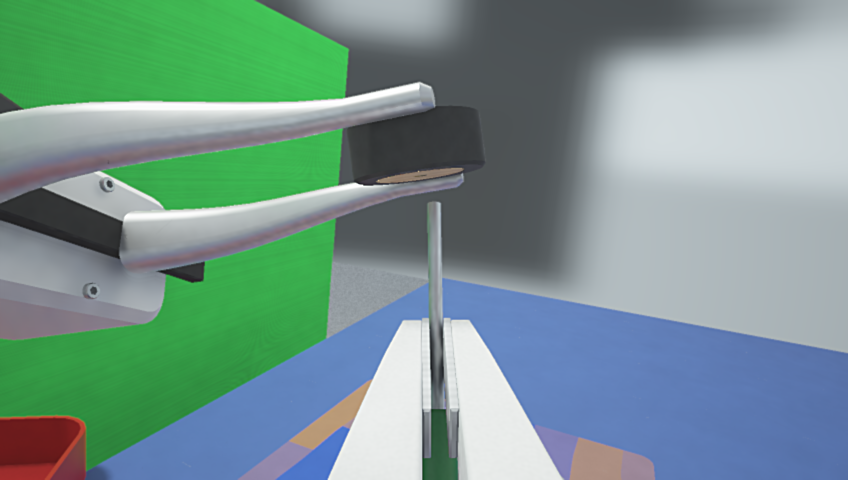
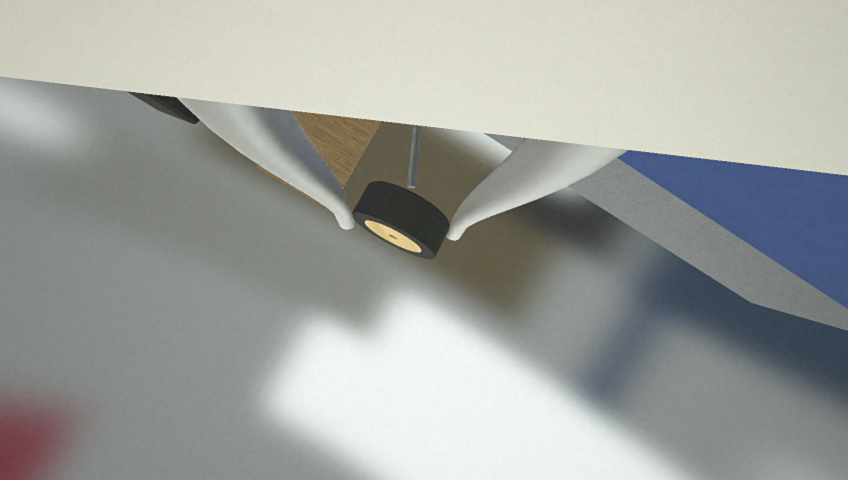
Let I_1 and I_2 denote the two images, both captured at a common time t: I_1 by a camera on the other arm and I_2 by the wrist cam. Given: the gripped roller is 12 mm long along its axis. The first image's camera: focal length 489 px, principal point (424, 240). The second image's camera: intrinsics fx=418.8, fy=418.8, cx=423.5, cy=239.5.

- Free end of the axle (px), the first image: (434, 204)
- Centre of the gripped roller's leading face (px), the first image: (420, 175)
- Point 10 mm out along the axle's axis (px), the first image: (433, 165)
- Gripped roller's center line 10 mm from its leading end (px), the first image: (414, 133)
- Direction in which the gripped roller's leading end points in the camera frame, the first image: [0.14, 0.99, 0.04]
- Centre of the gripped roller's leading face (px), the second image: (409, 205)
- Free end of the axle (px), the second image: (411, 187)
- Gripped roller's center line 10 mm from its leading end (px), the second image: (396, 230)
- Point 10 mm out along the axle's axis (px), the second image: (408, 214)
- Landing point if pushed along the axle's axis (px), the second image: (411, 184)
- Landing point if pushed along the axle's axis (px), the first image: (420, 205)
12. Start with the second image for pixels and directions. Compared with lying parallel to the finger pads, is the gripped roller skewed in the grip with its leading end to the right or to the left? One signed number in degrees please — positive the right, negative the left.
+21
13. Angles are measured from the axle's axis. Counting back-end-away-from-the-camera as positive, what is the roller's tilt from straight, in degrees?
-3 degrees
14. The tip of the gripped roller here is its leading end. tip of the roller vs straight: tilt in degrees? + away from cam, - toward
+3°
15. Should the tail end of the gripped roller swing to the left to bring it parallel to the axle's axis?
No
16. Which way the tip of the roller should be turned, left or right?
It should be turned to the left.
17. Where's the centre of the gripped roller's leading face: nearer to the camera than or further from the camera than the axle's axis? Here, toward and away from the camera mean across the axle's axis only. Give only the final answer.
Nearer
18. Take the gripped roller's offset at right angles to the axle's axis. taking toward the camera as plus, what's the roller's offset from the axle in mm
+3.2 mm
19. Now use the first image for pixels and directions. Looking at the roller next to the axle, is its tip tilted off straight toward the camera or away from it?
Its tip is tilted off away from the camera.
